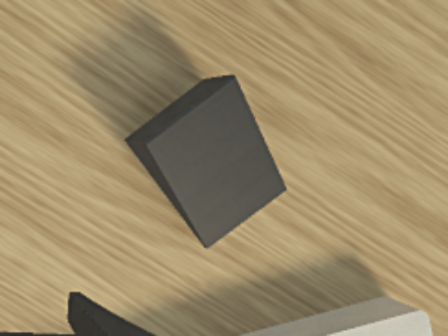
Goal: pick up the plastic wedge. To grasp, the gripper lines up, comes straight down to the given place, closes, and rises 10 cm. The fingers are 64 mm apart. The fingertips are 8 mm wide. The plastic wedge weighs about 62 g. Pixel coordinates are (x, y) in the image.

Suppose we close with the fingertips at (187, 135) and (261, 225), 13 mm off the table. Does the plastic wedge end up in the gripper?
No.
